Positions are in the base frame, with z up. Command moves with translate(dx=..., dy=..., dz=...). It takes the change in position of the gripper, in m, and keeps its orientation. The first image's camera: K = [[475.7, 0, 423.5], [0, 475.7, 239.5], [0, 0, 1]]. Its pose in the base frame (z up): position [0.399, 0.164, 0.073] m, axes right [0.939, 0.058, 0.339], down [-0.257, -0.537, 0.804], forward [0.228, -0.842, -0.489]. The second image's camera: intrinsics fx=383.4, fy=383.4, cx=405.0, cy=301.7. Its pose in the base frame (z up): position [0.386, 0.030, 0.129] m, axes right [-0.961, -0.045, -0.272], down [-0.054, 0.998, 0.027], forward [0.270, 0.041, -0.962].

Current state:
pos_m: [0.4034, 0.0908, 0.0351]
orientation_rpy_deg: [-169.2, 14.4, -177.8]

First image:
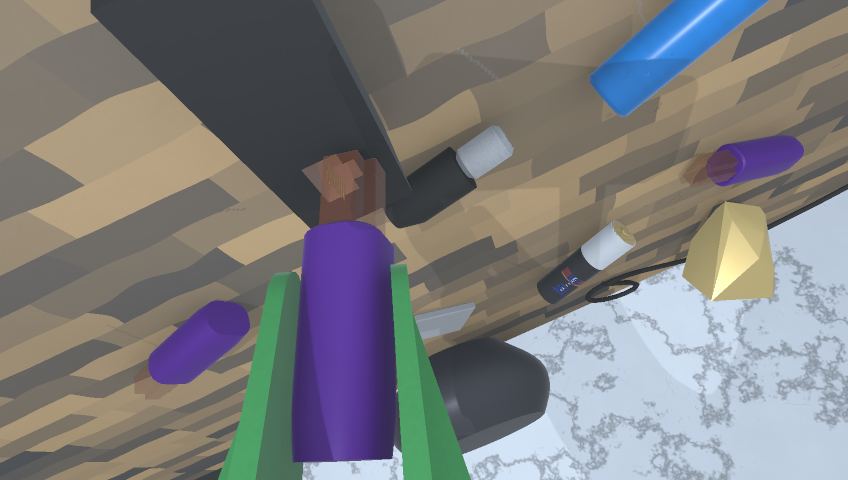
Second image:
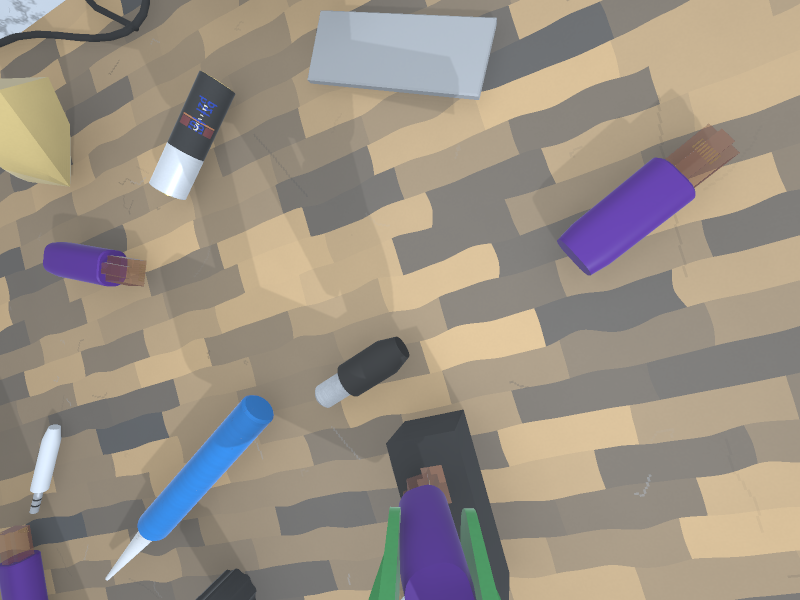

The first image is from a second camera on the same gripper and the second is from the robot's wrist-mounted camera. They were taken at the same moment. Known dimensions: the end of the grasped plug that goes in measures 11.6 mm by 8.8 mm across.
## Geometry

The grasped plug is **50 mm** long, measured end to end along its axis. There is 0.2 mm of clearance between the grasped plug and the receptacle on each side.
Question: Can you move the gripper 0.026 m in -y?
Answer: translate(dx=0.0000, dy=-0.0260, dz=0.0000)
